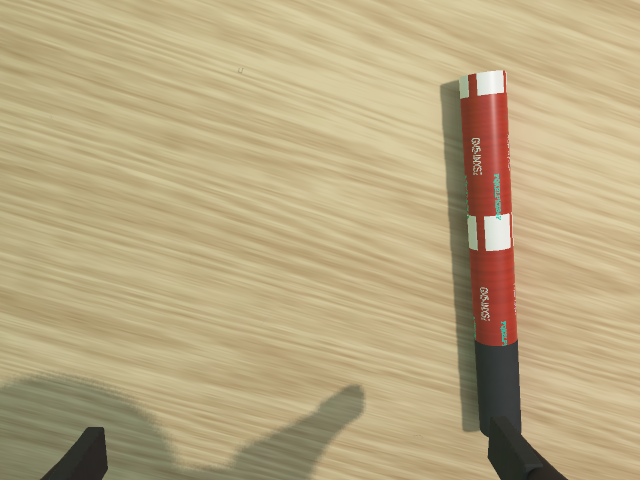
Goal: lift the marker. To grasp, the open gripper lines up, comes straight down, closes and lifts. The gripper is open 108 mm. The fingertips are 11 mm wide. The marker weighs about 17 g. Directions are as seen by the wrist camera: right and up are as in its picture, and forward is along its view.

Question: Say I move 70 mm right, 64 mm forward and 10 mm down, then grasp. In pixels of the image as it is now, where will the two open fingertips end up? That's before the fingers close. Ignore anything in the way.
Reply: [345, 407] and [605, 401]

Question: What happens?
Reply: It's held firmly, and lifts cleanly.
